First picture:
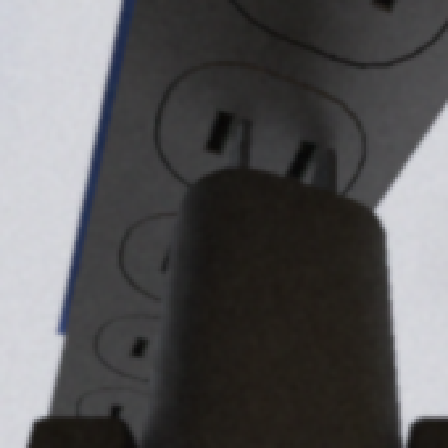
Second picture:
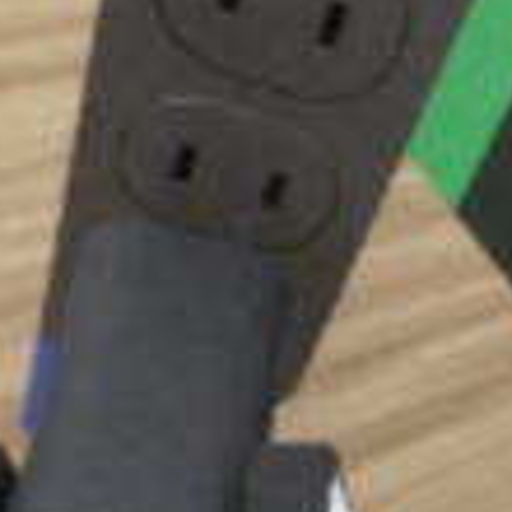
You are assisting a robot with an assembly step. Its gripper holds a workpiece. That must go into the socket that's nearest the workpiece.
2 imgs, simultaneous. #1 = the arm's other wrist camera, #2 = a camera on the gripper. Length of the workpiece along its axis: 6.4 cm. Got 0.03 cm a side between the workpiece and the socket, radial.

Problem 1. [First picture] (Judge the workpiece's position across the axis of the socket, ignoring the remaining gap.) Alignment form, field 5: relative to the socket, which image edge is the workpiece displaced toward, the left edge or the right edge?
Right edge
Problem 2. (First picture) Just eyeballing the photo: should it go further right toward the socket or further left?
It should go further left.
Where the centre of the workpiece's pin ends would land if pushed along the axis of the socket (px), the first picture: (283, 145)
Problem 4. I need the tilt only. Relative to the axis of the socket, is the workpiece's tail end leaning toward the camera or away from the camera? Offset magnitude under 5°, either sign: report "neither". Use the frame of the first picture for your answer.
neither
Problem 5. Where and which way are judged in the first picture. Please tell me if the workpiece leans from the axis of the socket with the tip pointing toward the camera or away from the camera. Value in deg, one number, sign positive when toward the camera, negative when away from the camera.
-2
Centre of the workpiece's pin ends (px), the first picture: (283, 149)
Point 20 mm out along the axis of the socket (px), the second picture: (210, 281)
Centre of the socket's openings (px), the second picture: (229, 179)
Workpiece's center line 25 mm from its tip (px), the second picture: (178, 322)
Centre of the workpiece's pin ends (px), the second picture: (206, 186)
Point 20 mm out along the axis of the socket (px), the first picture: (254, 250)
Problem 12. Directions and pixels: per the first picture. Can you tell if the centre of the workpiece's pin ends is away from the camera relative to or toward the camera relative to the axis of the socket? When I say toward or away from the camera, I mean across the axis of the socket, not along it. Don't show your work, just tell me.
Toward
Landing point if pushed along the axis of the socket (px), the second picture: (207, 182)
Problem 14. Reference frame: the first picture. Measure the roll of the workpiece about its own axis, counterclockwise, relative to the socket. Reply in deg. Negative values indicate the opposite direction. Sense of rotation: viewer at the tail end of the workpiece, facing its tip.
+1
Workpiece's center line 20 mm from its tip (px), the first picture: (279, 249)
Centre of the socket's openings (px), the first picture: (261, 147)
